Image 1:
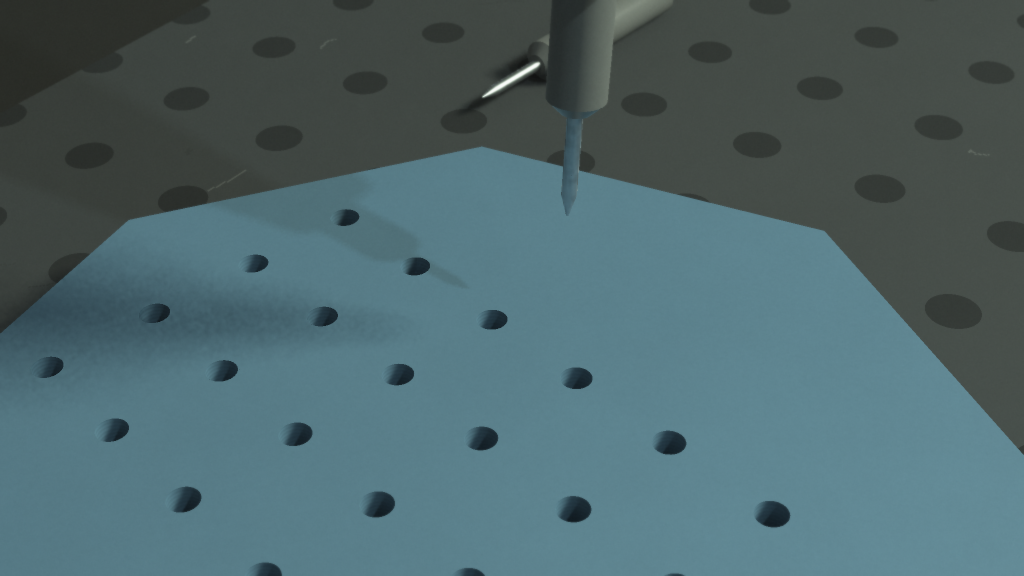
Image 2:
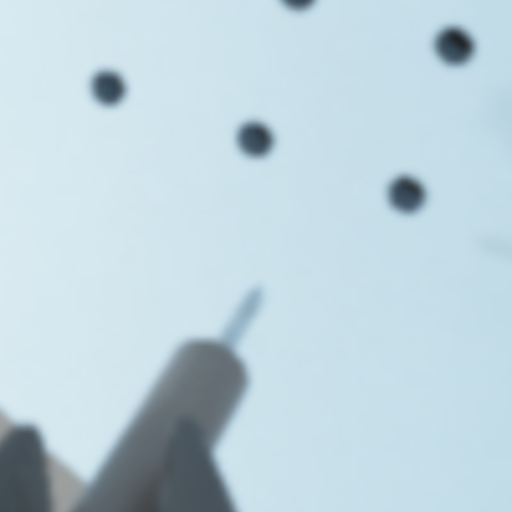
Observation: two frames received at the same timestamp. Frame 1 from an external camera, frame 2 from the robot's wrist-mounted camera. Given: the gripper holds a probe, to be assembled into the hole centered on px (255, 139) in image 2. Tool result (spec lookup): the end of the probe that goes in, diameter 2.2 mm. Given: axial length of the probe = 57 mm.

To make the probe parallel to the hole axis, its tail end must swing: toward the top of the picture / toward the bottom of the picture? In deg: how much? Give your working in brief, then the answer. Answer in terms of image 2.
Tip at (261, 285)
30 mm back along its center line: (166, 444)
If it were straight, that would be at (163, 407)
The difference has a component of 38.2 px toward the bottom of the picture
At about 10.16 px/mm, that's 38.2 / 10.16 = 3.8 mm
Its tail end leans asin(3.8 / 30) = 7° that way, so its tip points toward the top of the picture
=> Up, 7 degrees

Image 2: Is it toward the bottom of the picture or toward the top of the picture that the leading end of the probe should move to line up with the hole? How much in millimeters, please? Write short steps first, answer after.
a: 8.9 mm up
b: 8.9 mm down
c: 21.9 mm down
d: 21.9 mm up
Tip at (261, 285), hole at (255, 139)
Gap along the axis ≈ 20.3 mm
Pushed straight in, it lands at (314, 220)
Its miss has a component of 76.0 px toward the bottom of the picture
Scale that way ≈ 8.51 px/mm
Offset = 76.0 / 8.51 = 8.9 mm
=> a

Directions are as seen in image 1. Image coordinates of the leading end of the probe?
(567, 215)

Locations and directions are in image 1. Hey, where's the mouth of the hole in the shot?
(576, 378)

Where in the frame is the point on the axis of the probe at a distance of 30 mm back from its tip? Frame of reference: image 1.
(583, 12)

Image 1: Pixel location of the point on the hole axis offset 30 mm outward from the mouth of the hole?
(578, 204)

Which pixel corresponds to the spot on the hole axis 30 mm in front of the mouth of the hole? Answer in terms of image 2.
(164, 229)

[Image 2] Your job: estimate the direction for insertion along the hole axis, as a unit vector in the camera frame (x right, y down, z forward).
[0.24, -0.46, 0.85]

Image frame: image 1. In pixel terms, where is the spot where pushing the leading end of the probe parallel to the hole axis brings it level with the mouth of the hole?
(566, 328)

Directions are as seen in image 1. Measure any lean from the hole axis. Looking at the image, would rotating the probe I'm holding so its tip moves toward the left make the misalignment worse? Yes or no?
Yes
